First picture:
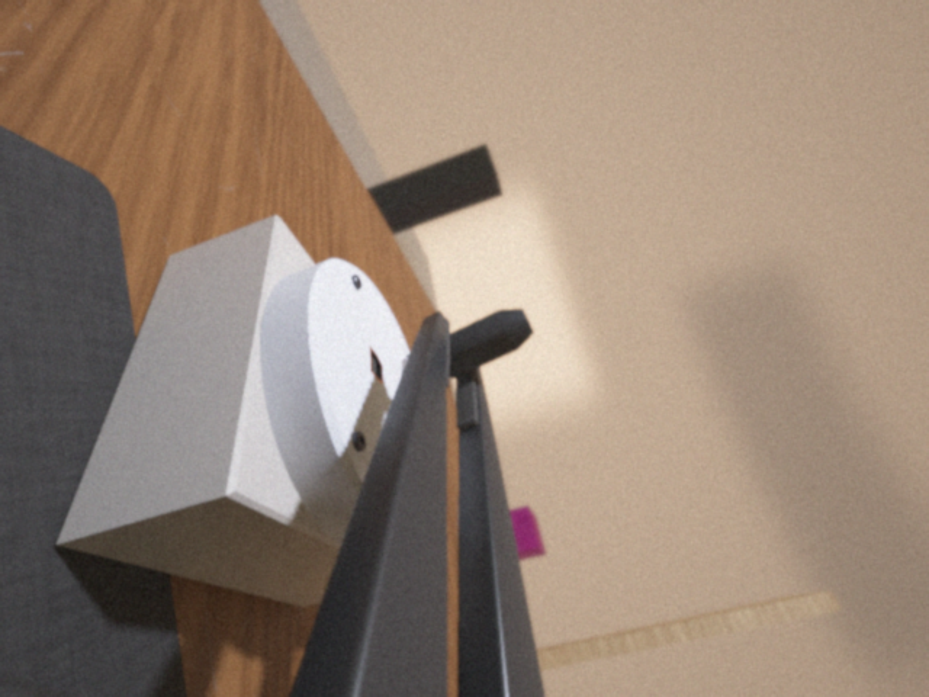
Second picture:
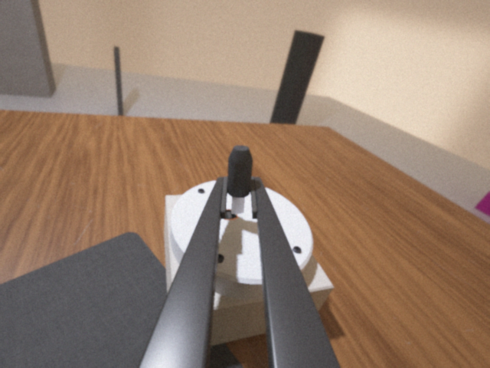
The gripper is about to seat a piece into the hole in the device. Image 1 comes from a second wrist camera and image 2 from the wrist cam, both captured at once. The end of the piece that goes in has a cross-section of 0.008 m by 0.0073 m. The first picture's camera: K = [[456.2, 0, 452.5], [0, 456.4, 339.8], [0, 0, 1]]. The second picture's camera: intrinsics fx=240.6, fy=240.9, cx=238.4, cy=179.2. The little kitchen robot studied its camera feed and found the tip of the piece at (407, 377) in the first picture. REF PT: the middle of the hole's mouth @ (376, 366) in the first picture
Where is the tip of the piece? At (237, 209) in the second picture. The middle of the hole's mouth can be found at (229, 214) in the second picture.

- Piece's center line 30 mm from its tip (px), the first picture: (499, 333)
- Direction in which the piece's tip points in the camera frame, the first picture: [-0.88, 0.42, 0.21]
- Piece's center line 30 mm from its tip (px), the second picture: (240, 163)
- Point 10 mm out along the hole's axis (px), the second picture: (232, 201)
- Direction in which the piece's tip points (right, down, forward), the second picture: [-0.05, 0.85, 0.52]
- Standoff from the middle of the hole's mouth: 8.7 mm
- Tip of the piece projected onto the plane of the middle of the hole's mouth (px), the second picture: (234, 221)
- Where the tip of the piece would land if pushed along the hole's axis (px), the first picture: (379, 385)
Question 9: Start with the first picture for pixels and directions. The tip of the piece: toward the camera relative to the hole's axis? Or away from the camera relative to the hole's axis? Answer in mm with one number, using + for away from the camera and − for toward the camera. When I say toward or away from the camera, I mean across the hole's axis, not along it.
-2.8
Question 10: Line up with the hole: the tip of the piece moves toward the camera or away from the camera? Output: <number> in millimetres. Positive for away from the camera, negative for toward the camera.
2.8
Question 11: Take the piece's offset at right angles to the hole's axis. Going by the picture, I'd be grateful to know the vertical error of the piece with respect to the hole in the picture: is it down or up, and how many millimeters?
Down, 5.7 mm
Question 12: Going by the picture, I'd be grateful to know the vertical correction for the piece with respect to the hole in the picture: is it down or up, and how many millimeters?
Up, 5.7 mm
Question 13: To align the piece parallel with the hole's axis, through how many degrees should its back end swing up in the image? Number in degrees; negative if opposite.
-7
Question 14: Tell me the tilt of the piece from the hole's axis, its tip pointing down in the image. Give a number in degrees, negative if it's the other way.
7
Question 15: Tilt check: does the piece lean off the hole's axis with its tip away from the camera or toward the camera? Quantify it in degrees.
Away, 4°
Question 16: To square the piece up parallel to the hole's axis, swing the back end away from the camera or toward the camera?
Away
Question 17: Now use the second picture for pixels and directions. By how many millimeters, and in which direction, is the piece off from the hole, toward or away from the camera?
5.1 mm toward the camera
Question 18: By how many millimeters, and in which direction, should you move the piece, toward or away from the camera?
5.1 mm away from the camera
